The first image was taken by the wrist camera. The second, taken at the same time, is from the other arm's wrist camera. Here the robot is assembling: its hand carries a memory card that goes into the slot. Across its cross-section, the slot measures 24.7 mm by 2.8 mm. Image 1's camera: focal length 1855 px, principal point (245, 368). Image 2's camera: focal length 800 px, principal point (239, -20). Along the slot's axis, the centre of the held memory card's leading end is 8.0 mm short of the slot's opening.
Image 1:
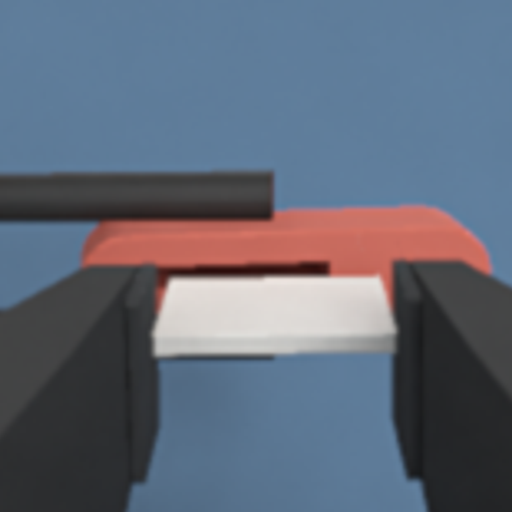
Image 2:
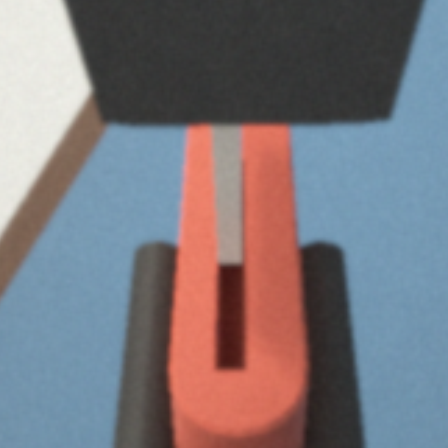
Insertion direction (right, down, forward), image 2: [0.00, 0.85, 0.53]
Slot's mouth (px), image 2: (231, 251)
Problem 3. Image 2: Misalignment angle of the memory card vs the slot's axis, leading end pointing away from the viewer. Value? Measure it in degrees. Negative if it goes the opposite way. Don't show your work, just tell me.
6
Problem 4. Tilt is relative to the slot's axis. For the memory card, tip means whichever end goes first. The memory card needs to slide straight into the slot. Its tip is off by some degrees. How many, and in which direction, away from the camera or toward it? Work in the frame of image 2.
6 degrees, away from the camera.
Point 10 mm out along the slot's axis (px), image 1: (233, 291)
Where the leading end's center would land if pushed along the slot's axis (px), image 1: (268, 274)
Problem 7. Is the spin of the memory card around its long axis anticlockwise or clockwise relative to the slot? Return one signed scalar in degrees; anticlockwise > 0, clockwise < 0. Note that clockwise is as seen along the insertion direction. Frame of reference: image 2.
0
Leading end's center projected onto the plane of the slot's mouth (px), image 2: (231, 211)
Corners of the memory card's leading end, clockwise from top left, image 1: (170, 279), (379, 276), (379, 294), (171, 297)
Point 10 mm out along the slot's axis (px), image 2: (230, 177)
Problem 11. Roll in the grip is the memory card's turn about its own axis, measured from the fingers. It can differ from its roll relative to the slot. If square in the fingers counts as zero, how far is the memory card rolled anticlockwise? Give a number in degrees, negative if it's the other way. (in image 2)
0
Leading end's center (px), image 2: (231, 154)
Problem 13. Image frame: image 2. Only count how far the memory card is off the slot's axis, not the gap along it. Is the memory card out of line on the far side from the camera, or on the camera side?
On the far side from the camera, 4.9 mm.
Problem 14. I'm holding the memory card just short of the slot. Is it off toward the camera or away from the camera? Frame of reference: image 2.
It's off away from the camera.
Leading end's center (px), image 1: (275, 286)
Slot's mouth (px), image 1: (227, 275)
